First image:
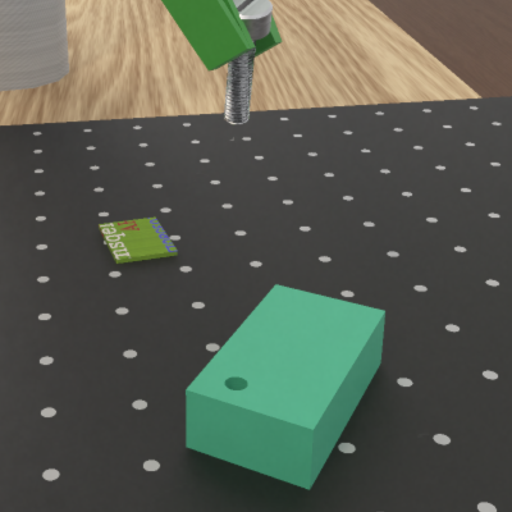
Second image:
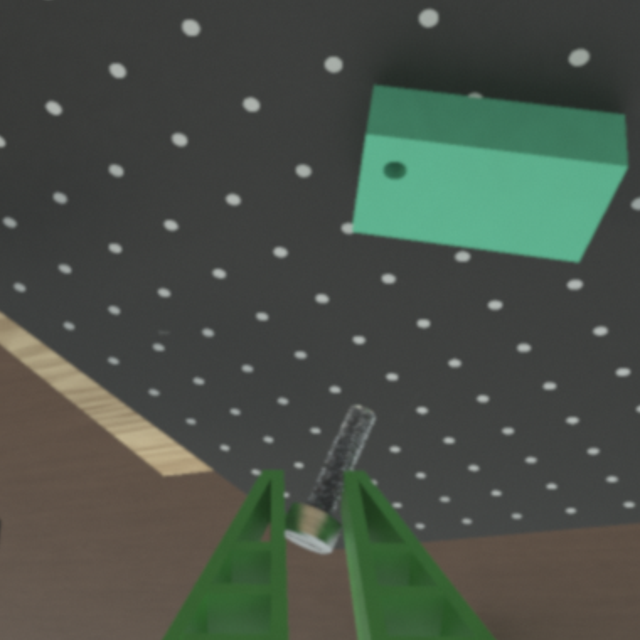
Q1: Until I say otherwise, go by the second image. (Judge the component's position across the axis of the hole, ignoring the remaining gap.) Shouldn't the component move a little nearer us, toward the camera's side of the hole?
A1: No

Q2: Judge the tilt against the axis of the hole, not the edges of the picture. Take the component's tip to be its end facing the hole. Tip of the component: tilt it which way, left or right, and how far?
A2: 16° to the left

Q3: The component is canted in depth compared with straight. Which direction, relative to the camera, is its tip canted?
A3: Toward the camera

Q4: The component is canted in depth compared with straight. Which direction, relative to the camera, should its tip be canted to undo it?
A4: Away from the camera

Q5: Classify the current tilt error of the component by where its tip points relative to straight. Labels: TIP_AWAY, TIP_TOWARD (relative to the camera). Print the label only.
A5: TIP_TOWARD
